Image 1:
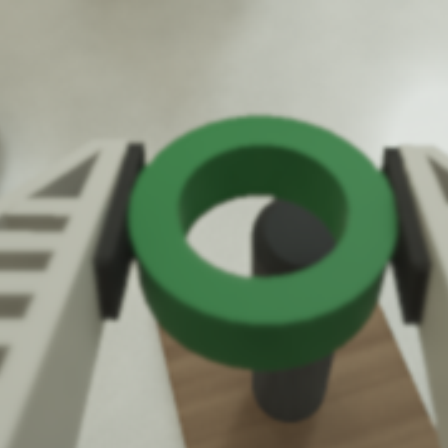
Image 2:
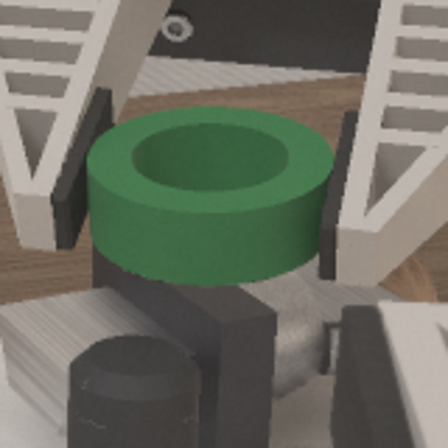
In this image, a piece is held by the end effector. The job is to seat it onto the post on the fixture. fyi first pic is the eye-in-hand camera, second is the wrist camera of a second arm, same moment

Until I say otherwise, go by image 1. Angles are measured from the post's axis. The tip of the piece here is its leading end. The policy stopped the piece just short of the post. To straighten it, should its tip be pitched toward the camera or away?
Its tip should be pitched away from the camera.

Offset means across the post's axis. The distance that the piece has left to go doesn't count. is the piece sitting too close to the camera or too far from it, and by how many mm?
too close to the camera, 11 mm

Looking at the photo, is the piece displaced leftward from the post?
Yes
